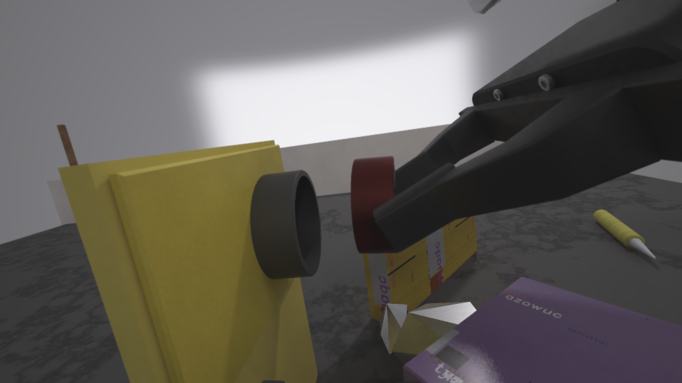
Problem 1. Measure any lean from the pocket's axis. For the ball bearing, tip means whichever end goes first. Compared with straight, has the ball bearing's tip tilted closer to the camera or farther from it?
Farther from the camera.
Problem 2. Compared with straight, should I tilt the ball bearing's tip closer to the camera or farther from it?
Closer to the camera.
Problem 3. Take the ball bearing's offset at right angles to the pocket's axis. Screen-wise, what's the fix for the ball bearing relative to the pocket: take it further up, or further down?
Take it further down on the screen.
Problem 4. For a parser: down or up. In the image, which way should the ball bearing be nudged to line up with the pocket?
down
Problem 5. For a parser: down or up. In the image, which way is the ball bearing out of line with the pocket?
up
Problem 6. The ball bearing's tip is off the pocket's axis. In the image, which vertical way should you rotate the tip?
Down
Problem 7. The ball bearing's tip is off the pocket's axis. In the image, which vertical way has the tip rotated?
Up
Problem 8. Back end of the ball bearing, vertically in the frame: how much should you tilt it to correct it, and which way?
4°, up
